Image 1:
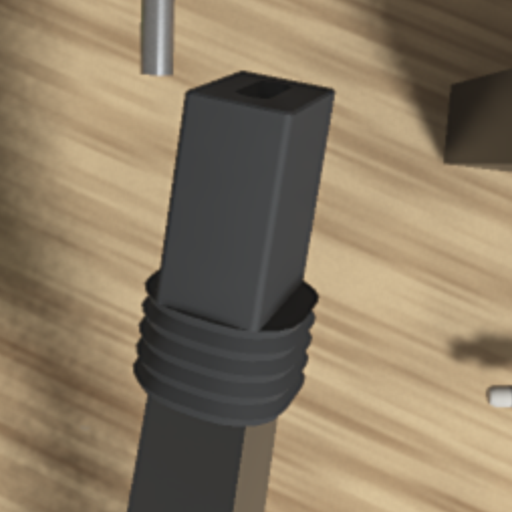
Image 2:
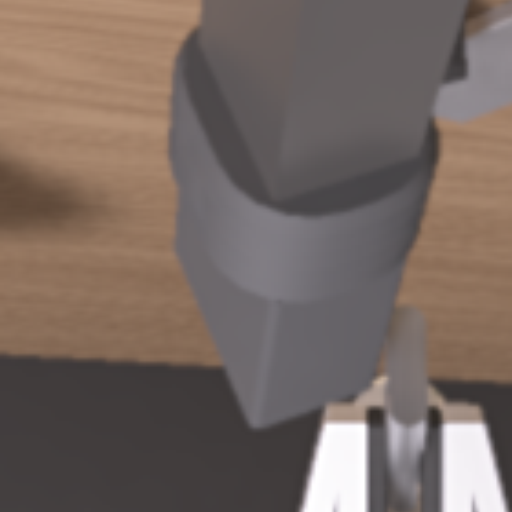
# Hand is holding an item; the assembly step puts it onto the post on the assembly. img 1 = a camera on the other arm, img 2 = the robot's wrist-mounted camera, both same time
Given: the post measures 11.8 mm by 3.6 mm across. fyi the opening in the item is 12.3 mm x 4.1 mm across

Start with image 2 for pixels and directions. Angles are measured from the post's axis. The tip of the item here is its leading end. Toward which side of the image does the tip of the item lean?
Left
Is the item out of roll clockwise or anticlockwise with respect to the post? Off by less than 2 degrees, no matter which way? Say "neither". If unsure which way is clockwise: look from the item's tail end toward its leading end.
anticlockwise
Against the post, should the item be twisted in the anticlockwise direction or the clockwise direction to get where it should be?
clockwise
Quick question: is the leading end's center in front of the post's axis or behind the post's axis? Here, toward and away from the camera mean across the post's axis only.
behind
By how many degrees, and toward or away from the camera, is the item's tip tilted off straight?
8 degrees, toward the camera.
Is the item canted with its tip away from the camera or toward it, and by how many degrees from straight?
Tip toward the camera, 8°
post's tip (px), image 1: x=155, y=73
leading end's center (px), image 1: x=264, y=89
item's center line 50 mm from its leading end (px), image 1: x=202, y=482
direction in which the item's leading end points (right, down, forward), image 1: [0.12, -0.98, -0.18]
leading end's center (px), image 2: x=271, y=315
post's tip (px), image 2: x=407, y=365
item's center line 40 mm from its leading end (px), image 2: x=311, y=73
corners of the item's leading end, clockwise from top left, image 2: x=170, y=244, x=289, y=206, x=376, y=388, x=252, y=432
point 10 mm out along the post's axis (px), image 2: x=409, y=329
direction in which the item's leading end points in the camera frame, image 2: [-0.07, 0.58, 0.81]
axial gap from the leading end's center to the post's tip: 1.8 mm
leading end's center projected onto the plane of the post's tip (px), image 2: x=272, y=321
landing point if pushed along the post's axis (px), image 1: x=264, y=73
